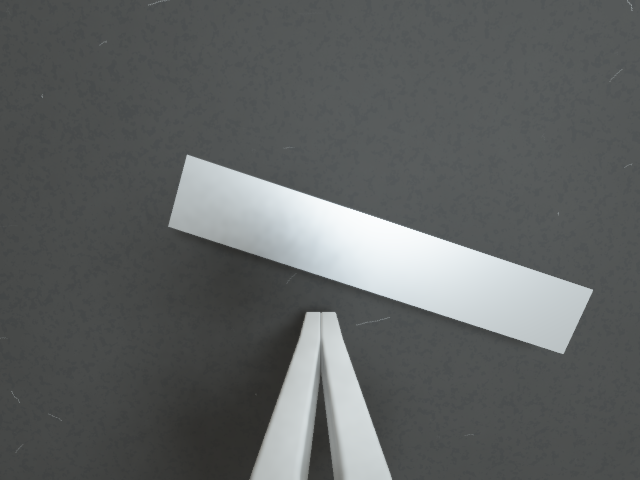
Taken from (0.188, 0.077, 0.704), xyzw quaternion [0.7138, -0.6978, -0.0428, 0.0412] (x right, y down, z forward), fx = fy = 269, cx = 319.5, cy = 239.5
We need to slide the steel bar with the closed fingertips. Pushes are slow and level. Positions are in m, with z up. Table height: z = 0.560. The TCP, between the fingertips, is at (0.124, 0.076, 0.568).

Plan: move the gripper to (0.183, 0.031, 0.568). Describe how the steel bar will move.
It slides along with almost no turn.

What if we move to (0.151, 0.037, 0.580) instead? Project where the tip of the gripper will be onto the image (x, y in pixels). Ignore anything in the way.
(405, 287)

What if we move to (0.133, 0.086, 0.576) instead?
(301, 319)
